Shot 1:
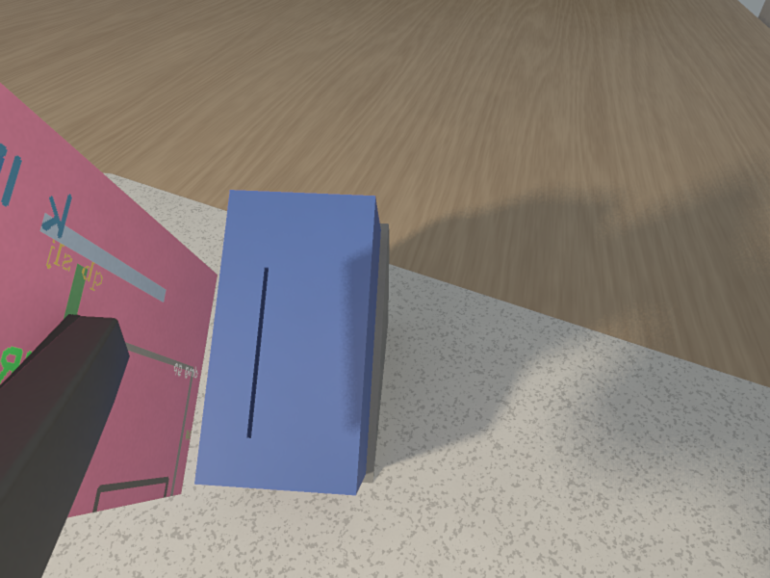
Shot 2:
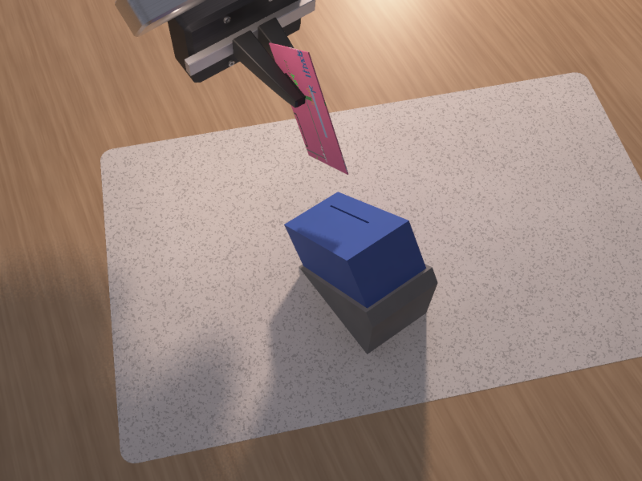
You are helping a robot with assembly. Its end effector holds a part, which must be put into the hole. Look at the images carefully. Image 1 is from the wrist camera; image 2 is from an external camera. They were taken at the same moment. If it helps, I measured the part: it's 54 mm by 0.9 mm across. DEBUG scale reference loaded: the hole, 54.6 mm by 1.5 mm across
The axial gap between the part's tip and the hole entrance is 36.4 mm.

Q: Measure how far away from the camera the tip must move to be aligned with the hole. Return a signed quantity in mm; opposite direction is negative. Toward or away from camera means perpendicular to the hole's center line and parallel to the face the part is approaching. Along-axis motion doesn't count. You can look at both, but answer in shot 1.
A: -2.6

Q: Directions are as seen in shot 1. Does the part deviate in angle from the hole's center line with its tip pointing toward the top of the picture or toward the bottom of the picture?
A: down

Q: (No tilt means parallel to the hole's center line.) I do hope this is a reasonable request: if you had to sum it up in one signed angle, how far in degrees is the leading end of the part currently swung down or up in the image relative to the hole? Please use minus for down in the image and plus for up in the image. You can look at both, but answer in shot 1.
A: -6°

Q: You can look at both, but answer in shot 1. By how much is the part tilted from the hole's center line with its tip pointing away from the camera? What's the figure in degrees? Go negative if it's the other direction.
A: -1

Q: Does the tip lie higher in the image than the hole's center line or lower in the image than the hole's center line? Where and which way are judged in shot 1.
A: lower
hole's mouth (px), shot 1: [258, 350]
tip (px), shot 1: [199, 377]
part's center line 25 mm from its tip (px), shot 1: [150, 361]
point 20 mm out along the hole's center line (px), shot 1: [238, 345]
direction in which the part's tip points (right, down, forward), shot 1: [0.05, 0.29, 0.96]
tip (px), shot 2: [327, 164]
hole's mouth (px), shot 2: [348, 213]
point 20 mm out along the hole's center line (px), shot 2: [338, 189]
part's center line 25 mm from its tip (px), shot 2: [317, 132]
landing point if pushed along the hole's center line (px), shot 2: [345, 208]
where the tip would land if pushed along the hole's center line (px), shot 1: [244, 379]
